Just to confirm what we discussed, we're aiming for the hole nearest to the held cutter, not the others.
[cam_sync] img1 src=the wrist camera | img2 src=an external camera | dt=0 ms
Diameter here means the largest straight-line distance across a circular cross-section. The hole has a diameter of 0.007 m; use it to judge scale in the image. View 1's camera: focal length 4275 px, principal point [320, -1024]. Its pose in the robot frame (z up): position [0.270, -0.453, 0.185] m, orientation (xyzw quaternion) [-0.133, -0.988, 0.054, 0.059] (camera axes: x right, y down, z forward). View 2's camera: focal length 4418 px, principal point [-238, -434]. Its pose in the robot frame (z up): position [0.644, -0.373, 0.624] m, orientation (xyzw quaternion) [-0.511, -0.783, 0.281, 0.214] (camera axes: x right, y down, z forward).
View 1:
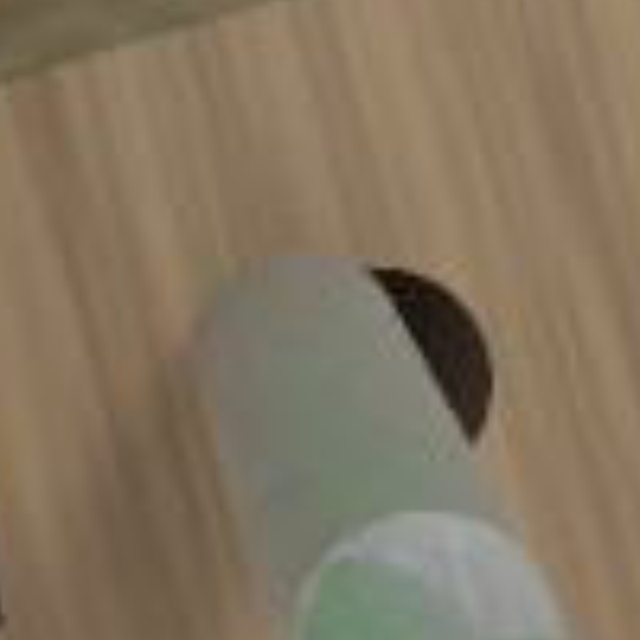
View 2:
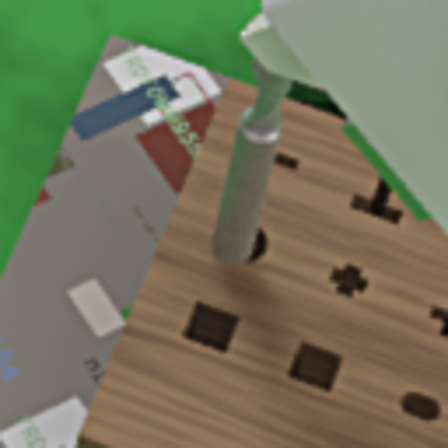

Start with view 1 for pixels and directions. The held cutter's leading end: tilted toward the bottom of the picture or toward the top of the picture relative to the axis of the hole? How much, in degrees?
0 deg
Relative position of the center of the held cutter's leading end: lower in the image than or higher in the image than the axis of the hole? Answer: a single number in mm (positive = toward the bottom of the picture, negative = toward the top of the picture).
-1.0
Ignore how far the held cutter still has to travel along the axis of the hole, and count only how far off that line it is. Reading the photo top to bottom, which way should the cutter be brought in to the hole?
Toward the bottom
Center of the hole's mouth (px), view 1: [381, 383]
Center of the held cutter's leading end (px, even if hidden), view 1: [299, 352]
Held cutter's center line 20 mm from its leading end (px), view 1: [362, 505]
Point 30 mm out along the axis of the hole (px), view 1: [525, 633]
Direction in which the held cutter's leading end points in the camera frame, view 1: [-0.09, 0.12, 0.99]
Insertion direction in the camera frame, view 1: [-0.10, 0.12, 0.99]
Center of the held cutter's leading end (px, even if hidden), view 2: [231, 248]
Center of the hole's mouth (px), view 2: [245, 241]
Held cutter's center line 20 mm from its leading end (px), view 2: [247, 177]
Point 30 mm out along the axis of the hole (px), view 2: [272, 132]
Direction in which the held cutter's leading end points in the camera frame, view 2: [-0.04, 0.65, 0.76]
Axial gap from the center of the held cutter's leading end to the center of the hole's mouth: 0.2 mm
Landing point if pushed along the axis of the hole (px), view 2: [231, 249]
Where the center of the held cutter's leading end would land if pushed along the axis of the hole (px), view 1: [299, 351]
